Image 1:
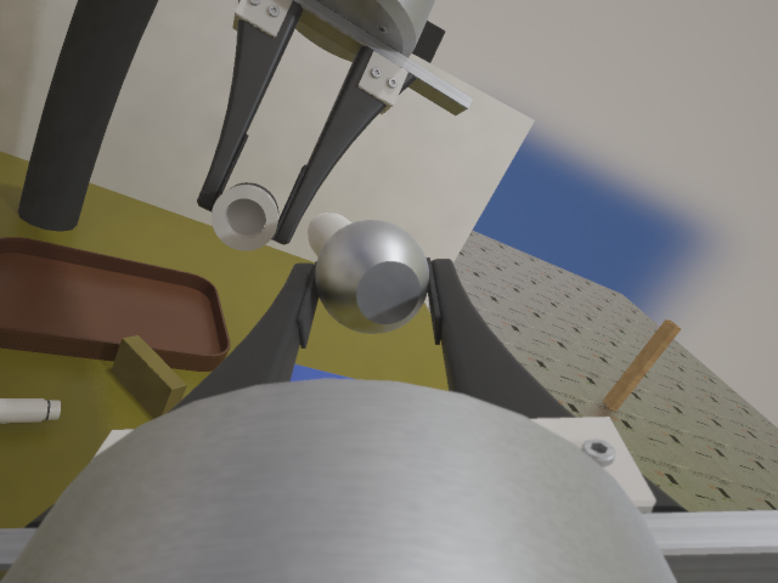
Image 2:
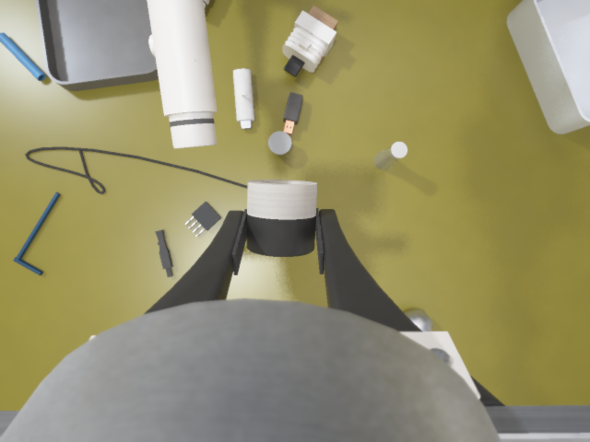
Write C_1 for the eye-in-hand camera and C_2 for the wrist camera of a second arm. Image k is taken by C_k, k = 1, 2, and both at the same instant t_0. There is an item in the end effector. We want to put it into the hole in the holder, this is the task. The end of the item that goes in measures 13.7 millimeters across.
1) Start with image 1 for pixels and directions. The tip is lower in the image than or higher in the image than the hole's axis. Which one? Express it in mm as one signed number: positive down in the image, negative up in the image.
3.5
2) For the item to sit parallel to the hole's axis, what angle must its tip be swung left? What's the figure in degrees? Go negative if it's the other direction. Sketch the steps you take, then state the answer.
Tip at [325, 230]
50 mm back along its center line: [358, 263]
If it were straight, that would be at [337, 257]
The difference has a component of 21.0 px right
At about 3.5 px/mm, that's 21.0 / 3.5 = 6.0 mm
Its back end leans asin(6.0 / 50) = 7° that way, so its tip points left
So: -7
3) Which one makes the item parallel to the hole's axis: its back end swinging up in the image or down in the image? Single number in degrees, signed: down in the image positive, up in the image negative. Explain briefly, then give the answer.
Tip at [325, 230]
50 mm back along its center line: [358, 263]
If it were straight, that would be at [337, 257]
The difference has a component of 6.7 px down in the image
At about 3.44 px/mm, that's 6.7 / 3.44 = 1.9 mm
Its back end leans asin(1.9 / 50) = 2° that way, so its tip points up in the image
So: -2
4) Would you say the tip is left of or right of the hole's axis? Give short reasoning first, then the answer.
Tip at [325, 230], hole at [245, 219]
Gap along the axis ≈ 11.3 mm
Pushed straight in, it lands at [323, 226]
Its miss has a component of 78.3 px right
Scale that way ≈ 2.64 px/mm
Offset = 78.3 / 2.64 = 29.7 mm
So: Right
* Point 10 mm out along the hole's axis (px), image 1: [242, 222]
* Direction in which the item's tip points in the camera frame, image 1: [-0.29, -0.29, 0.91]
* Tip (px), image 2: [195, 146]
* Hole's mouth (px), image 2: [282, 182]
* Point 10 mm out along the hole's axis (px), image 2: [283, 153]
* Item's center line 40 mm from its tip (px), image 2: [177, 12]
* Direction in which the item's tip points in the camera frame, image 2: [0.09, 0.98, 0.19]
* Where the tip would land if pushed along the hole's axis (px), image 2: [195, 182]
